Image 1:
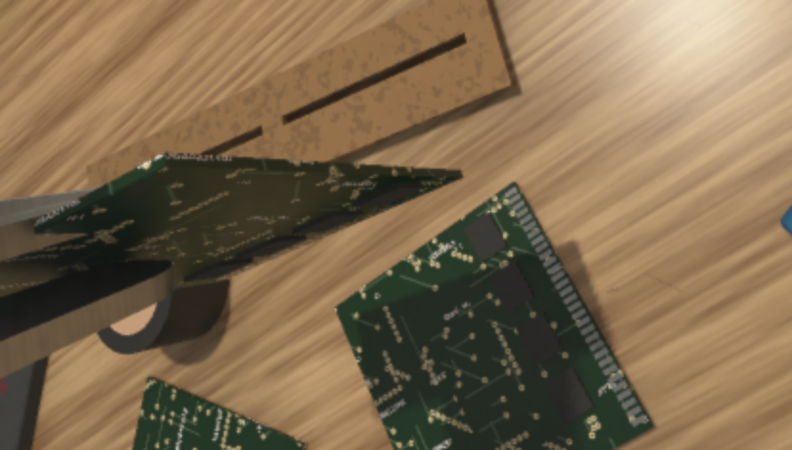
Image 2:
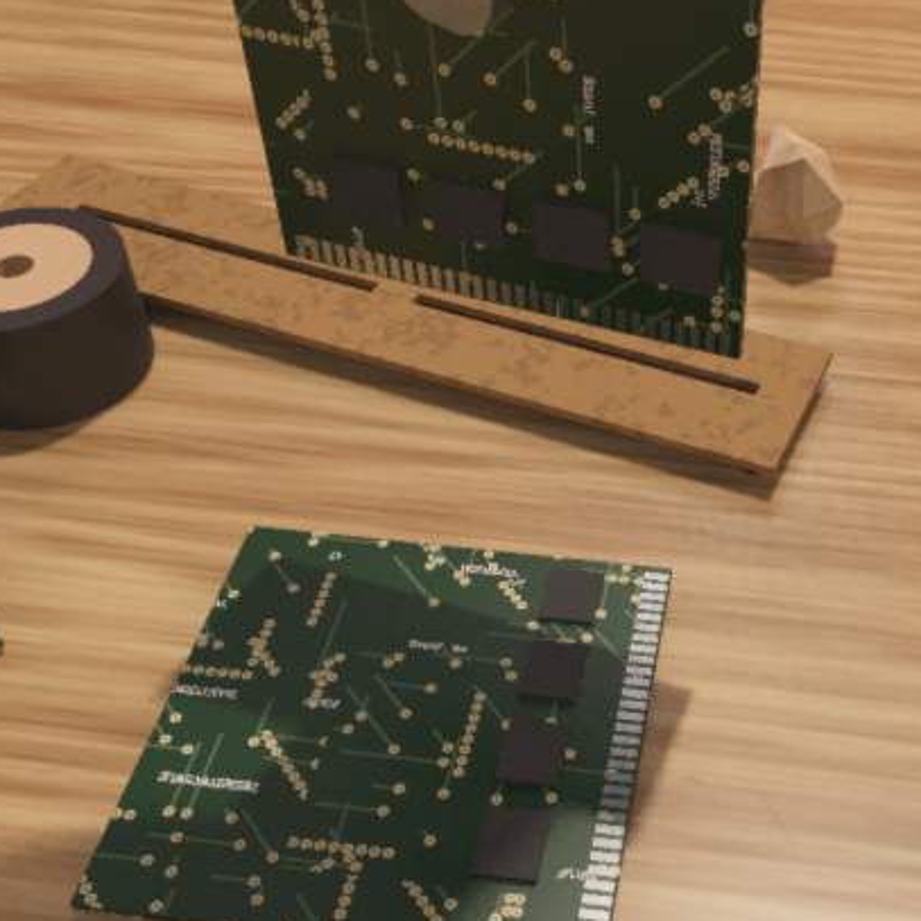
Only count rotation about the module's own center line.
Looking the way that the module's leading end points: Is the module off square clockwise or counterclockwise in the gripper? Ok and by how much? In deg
18° counterclockwise
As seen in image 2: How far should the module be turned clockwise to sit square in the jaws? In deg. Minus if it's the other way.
18
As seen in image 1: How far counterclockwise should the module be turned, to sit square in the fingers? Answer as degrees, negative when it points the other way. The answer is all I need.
-18
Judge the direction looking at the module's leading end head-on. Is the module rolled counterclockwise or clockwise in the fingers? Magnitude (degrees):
18° clockwise
